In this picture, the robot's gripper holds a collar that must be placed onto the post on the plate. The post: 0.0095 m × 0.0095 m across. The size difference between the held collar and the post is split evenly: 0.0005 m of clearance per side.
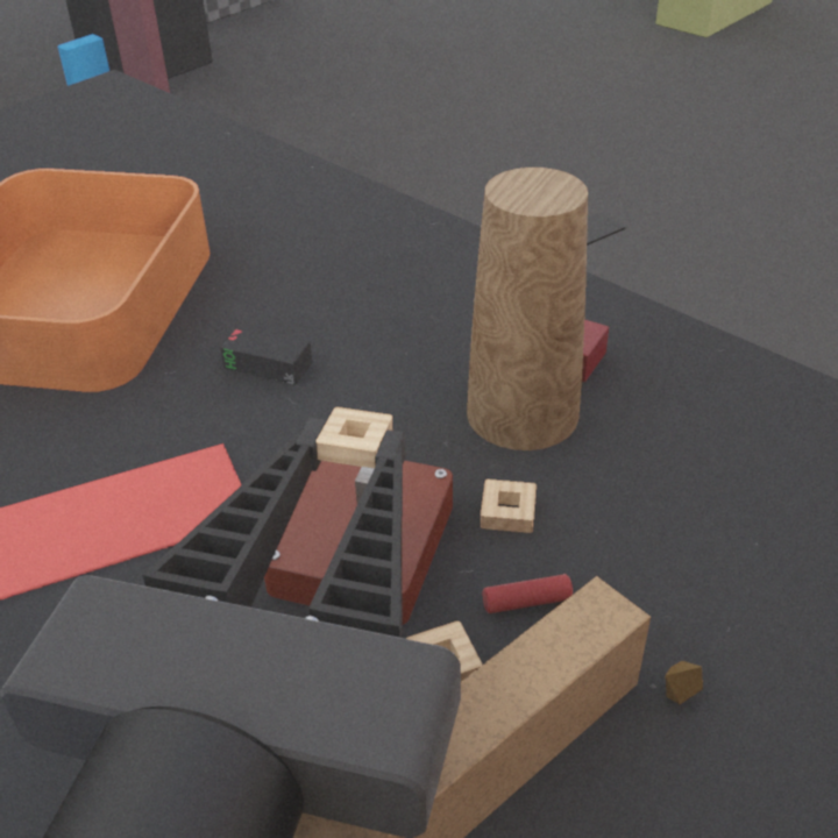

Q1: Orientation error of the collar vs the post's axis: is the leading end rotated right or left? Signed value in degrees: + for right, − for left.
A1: -1
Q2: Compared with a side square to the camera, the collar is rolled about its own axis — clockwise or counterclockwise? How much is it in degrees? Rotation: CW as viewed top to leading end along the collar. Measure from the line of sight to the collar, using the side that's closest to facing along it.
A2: 20° clockwise
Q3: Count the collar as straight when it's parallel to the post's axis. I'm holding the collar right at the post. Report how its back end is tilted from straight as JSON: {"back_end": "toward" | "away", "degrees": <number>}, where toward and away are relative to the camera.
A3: {"back_end": "away", "degrees": 4}
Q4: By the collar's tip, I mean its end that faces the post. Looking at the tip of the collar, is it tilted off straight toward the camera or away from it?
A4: Toward
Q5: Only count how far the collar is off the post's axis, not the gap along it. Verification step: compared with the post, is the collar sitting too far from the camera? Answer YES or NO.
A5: YES
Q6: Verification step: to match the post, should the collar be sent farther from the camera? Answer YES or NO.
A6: NO
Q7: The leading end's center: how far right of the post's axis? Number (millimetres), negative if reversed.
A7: -4.6
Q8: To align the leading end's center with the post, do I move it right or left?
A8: right
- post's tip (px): (369, 475)
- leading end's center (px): (355, 446)
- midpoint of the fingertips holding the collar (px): (357, 437)
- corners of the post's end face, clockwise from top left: (362, 465), (384, 469), (377, 485), (354, 480)
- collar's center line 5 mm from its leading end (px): (355, 436)
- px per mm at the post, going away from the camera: 1.7
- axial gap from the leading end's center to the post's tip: 14.5 mm
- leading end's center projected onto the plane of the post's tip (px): (358, 472)
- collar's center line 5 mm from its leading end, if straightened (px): (355, 436)
